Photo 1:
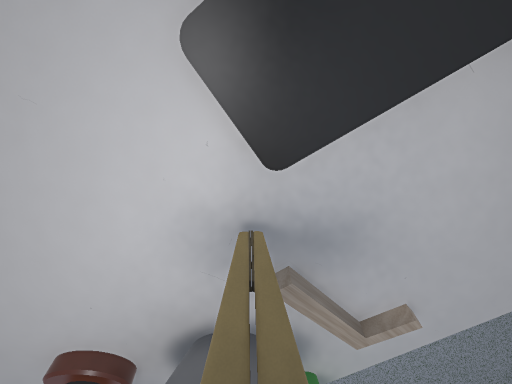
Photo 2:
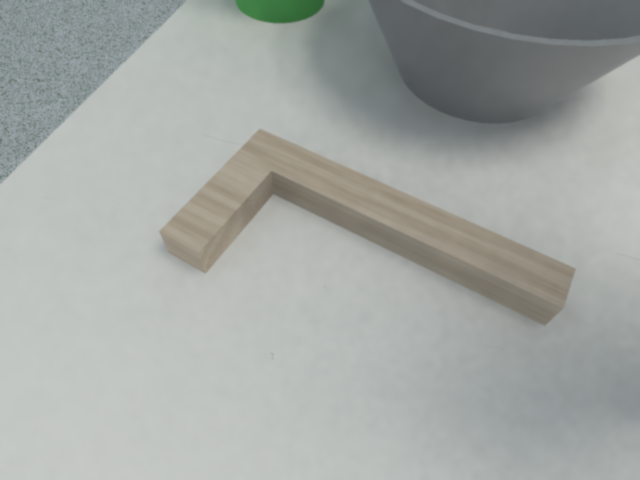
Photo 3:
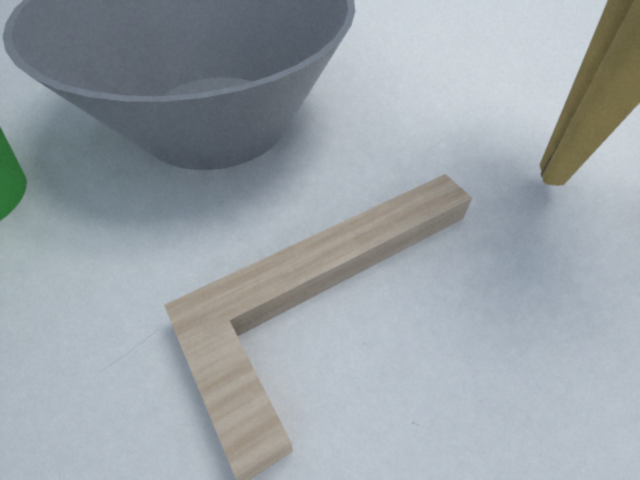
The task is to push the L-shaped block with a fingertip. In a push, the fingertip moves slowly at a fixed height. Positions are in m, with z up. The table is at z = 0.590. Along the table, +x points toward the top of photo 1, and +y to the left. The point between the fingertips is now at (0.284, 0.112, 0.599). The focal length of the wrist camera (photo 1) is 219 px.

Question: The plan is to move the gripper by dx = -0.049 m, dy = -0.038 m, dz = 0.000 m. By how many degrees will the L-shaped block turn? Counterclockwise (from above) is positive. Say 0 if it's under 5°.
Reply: 0
